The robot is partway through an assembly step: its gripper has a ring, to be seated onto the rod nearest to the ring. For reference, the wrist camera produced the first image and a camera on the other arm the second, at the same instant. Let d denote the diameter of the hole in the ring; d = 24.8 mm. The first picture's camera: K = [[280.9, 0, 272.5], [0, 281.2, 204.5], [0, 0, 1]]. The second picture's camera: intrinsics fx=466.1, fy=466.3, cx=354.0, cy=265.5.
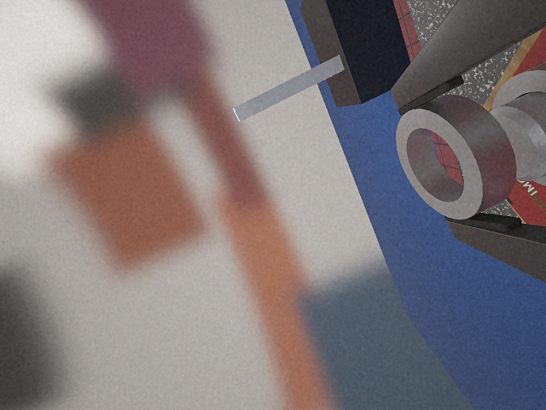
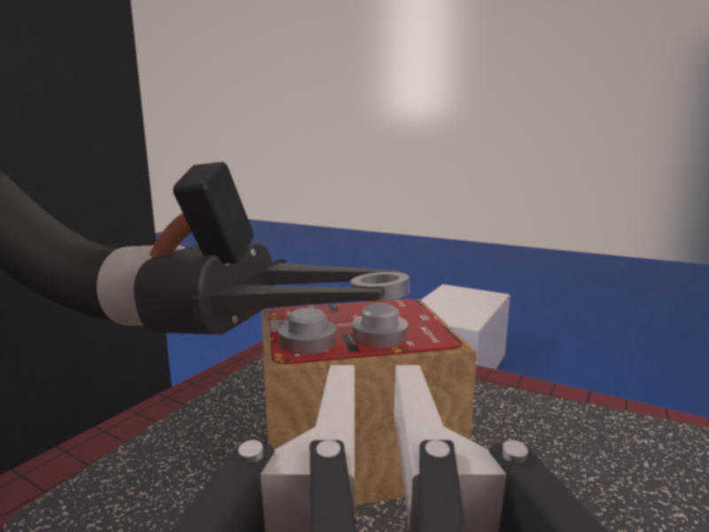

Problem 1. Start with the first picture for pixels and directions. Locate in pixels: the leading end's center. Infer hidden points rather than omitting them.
(460, 152)
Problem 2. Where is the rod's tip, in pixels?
(505, 147)
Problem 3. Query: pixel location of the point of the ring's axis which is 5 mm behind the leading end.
(445, 159)
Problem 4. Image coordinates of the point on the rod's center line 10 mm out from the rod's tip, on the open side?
(472, 162)
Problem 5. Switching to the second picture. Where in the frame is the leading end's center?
(380, 293)
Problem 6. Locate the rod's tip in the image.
(380, 308)
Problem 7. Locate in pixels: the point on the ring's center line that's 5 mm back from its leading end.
(380, 285)
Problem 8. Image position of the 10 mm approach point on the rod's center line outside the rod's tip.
(380, 293)
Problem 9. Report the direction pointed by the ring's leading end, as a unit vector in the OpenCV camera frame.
[0.09, 0.98, 0.20]
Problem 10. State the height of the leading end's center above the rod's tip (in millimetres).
11.3 mm
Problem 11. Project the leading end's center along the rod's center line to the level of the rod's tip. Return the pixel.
(380, 310)
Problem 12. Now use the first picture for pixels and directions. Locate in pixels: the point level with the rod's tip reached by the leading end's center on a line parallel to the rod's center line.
(496, 136)
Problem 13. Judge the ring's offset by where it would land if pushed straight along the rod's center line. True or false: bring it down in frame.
True
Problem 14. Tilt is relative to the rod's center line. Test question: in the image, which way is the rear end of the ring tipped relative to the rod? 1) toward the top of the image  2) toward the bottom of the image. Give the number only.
2
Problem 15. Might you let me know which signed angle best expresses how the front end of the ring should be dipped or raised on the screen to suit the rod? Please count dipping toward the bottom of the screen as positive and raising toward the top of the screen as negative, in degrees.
+2°
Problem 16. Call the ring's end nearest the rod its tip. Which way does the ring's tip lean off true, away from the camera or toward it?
Away
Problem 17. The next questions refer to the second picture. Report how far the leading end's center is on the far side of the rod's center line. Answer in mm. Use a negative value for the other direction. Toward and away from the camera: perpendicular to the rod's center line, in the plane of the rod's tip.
-4.1
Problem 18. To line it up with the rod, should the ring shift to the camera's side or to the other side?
the other side
